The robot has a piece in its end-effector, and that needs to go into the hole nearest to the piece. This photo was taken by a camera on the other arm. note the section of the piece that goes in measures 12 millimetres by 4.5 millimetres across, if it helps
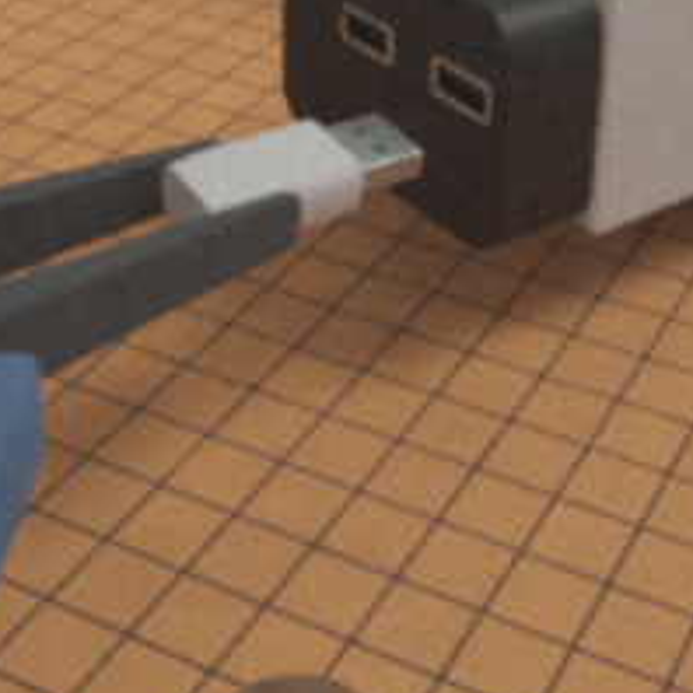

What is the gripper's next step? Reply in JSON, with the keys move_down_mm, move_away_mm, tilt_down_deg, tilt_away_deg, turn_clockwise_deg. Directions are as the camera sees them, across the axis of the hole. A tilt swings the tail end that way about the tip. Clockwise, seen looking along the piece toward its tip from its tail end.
{"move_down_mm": -4.8, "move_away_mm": -3.3, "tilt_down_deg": 1, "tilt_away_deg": -2, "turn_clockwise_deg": -6}
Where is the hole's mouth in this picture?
[460, 89]
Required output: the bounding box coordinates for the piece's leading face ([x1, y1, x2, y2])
[375, 111, 423, 175]
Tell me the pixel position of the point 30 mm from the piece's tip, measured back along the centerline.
[226, 197]
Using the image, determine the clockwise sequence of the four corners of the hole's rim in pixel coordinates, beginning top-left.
[436, 59], [487, 90], [485, 120], [434, 89]
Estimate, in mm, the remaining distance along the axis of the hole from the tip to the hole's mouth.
11.7 mm
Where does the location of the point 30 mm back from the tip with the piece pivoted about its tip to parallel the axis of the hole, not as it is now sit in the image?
[230, 200]
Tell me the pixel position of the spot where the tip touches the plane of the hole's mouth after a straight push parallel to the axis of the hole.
[458, 123]
